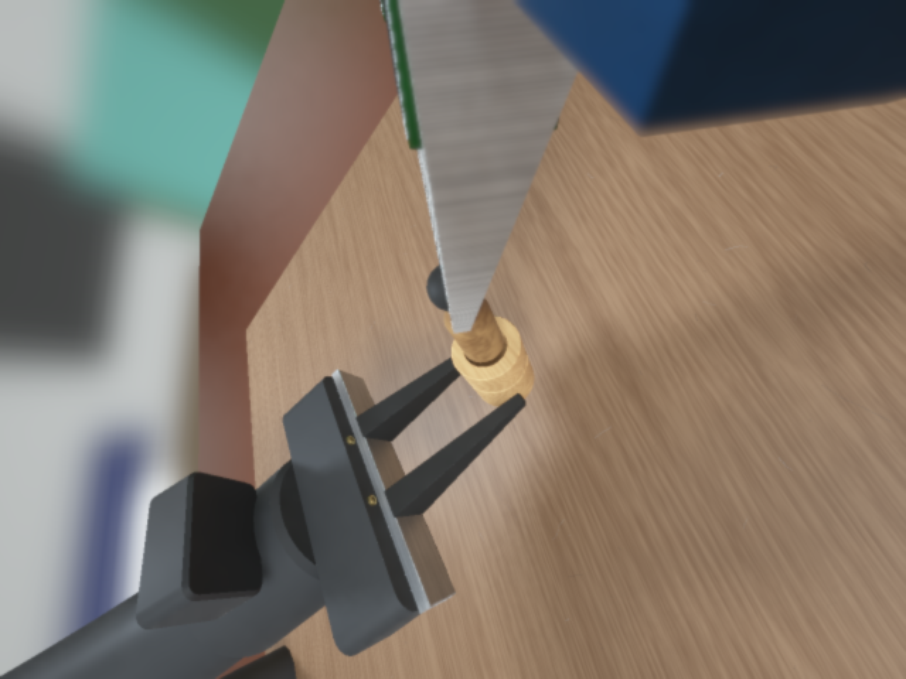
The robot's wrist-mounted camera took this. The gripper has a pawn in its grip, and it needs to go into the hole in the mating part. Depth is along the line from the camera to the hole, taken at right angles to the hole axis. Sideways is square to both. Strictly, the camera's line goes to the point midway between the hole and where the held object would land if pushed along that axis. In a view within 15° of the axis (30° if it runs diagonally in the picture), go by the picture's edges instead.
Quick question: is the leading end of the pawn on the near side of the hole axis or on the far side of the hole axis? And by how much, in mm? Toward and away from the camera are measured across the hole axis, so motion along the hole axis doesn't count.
Near side, 2 mm
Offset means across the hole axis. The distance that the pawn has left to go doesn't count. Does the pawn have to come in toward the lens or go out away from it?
out
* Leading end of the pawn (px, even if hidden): (483, 343)
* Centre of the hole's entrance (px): (484, 346)
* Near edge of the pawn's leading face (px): (492, 358)
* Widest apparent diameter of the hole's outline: 46 px
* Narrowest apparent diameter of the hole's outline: 39 px
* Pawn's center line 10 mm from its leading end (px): (477, 332)
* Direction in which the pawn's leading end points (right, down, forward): [0.31, 0.44, 0.84]
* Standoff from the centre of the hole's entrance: 6 mm
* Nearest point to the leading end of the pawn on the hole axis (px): (481, 340)
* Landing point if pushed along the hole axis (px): (486, 349)
